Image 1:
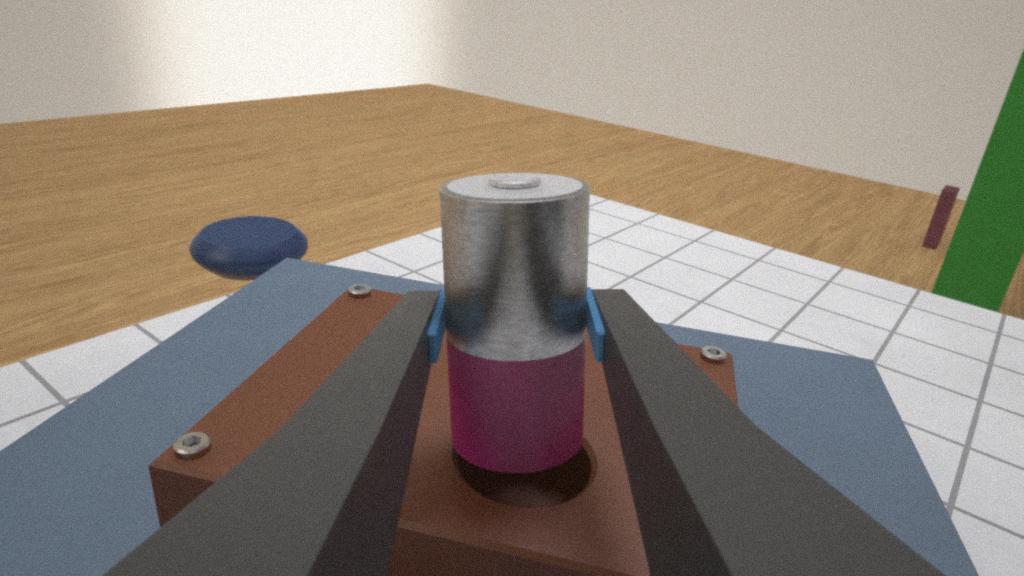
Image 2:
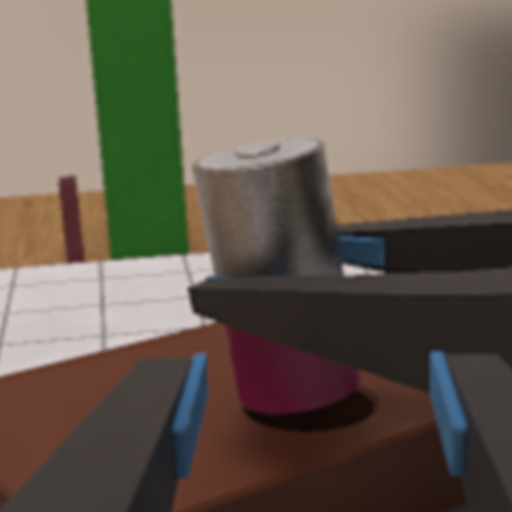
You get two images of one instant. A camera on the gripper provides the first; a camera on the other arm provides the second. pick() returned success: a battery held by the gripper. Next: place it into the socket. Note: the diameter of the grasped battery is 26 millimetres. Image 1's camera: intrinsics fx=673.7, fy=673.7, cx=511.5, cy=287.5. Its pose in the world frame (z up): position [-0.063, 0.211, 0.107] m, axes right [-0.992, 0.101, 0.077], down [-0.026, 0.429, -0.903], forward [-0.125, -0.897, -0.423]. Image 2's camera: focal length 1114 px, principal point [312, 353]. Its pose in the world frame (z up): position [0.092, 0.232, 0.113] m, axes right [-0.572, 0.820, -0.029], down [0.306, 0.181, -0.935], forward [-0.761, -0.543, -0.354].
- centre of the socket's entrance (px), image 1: [524, 455]
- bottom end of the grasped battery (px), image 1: [517, 435]
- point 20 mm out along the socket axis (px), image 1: [533, 369]
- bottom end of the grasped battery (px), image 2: [299, 388]
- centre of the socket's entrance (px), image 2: [310, 403]
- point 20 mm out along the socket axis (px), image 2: [307, 313]
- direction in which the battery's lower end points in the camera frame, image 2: [0.16, 0.92, 0.35]
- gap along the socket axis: 3.7 mm
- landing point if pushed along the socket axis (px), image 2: [300, 404]
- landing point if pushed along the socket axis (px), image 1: [515, 450]
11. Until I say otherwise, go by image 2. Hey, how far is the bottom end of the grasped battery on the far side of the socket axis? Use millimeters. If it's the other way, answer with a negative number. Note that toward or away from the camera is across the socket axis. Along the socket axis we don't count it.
-0.5
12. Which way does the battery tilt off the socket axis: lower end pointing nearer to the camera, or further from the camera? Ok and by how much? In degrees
0°
